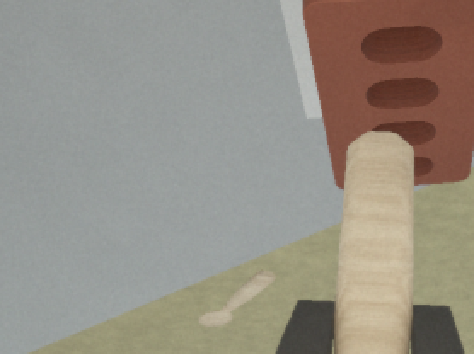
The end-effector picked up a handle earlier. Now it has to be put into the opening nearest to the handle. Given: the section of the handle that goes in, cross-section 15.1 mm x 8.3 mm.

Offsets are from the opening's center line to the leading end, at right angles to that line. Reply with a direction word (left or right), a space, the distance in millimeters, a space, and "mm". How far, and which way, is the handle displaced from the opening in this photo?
left 7 mm
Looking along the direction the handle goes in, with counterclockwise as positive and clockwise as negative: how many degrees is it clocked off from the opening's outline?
-4°
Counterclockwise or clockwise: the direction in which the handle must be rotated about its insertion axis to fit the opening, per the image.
counterclockwise
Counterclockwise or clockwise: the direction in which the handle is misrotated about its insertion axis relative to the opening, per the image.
clockwise
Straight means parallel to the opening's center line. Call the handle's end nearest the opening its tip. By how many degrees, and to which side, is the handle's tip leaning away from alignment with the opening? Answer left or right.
5 degrees, right
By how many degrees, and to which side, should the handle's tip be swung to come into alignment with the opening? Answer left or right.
5 degrees, left
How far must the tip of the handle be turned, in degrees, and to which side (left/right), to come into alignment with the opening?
5 degrees, left
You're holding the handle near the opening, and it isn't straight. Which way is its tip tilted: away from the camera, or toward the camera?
away
